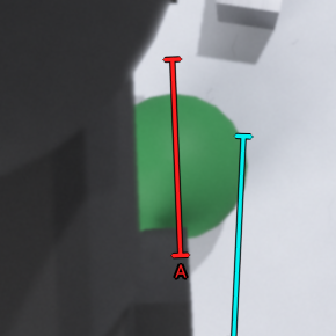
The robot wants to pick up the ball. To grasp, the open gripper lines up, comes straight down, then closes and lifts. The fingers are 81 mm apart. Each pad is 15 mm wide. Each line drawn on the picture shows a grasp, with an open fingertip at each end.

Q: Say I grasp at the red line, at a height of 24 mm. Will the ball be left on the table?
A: No
